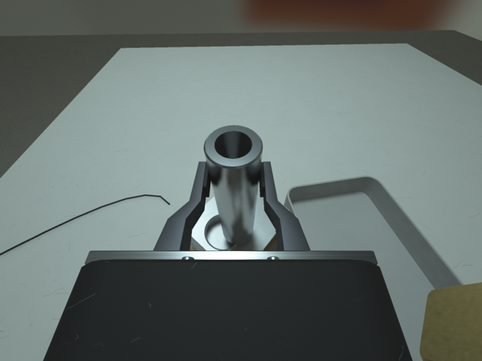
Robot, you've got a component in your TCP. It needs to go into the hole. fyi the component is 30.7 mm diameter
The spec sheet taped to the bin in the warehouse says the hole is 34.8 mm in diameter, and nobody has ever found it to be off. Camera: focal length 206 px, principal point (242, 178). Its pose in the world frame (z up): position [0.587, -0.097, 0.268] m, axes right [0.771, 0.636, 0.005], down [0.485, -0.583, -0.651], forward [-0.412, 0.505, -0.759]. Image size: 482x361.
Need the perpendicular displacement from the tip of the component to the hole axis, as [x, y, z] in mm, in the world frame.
[-9.7, -10.3, 1.5]

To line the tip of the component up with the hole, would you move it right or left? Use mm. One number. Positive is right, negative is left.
-13.7

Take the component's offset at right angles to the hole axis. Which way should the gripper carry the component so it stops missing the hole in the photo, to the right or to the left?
It should carry it to the left.

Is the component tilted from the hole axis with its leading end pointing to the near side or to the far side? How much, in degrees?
Far side, 2°

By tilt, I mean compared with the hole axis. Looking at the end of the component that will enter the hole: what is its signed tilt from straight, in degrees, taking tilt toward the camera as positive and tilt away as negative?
-2°

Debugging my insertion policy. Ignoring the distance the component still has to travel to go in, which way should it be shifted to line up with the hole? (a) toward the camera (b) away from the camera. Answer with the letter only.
a

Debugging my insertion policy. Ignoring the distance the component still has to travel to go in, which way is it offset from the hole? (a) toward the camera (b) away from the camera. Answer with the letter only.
b

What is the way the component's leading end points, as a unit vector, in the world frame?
[-0.07, 0.09, -0.99]

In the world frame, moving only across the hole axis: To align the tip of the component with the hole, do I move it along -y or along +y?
-y

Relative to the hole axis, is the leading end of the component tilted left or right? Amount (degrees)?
Right, 7°

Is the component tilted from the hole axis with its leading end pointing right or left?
Right
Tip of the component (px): (237, 229)
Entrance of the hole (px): (223, 231)
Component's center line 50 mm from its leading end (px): (236, 207)
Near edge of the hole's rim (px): (219, 248)
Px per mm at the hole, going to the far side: 1.0
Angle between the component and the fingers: 90°

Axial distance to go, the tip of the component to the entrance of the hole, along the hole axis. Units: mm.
Unclear at this size: about 0 to 6 mm. A closer look would help.
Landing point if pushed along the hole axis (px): (237, 230)
